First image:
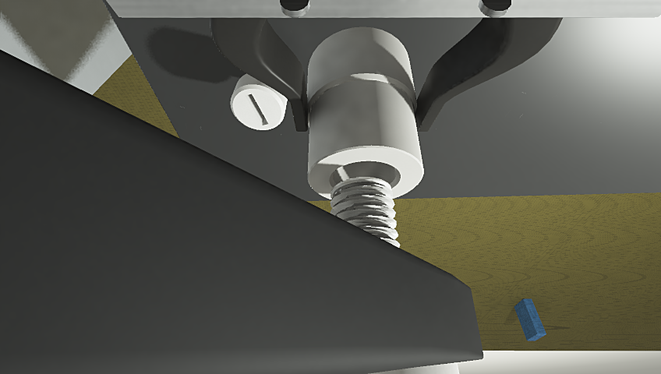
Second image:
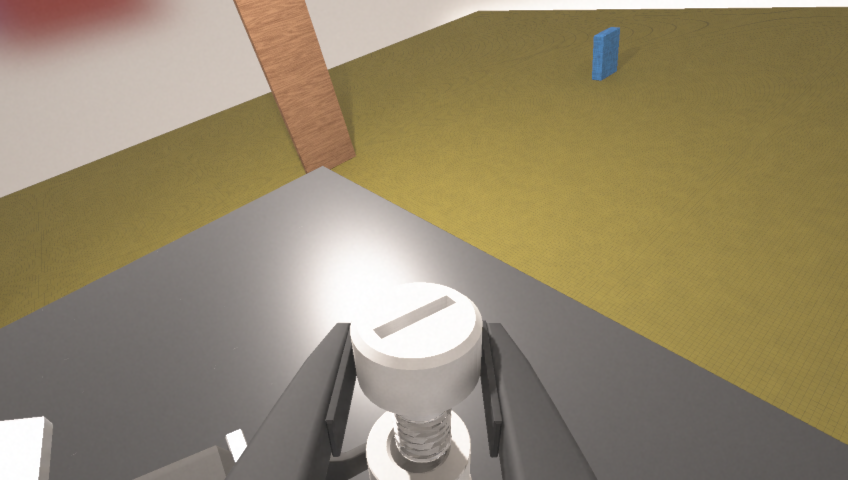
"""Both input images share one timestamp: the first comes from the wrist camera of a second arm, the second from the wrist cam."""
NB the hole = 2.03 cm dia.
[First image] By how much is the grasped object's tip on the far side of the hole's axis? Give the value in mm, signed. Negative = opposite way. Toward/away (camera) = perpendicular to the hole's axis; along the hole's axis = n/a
1
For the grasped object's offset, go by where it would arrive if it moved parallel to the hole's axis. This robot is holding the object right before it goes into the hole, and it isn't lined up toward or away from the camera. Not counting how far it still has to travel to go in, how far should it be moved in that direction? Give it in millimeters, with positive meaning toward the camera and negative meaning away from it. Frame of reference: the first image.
+1 mm
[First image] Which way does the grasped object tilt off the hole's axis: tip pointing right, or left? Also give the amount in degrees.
1° left
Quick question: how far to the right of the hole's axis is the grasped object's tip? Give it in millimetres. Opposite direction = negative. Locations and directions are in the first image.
-1
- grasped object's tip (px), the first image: (360, 190)
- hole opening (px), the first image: (364, 180)
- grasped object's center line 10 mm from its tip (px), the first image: (363, 220)
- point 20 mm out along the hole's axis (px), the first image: (368, 240)
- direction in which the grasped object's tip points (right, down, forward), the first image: [-0.02, -0.88, 0.47]
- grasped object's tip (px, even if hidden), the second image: (423, 437)
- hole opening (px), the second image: (418, 442)
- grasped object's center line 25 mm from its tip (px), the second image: (420, 385)
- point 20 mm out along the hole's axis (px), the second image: (416, 404)
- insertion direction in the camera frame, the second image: [0.02, 0.88, 0.48]
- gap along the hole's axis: 3 mm
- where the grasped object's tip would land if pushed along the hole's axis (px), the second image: (423, 443)
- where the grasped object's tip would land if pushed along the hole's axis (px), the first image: (360, 182)
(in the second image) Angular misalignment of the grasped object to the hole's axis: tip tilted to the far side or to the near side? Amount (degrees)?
1° to the near side
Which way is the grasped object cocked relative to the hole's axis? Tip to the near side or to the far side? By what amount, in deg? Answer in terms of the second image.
1° to the near side
